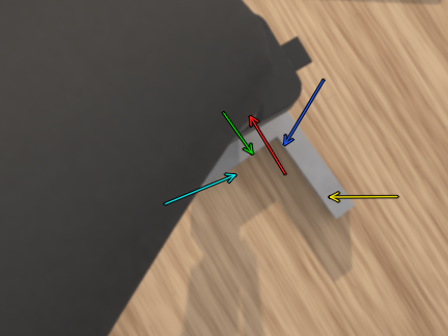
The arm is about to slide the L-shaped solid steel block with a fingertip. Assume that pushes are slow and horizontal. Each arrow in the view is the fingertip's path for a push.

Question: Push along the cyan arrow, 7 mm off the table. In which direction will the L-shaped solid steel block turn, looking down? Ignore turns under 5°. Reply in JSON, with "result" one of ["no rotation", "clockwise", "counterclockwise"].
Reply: {"result": "no rotation"}
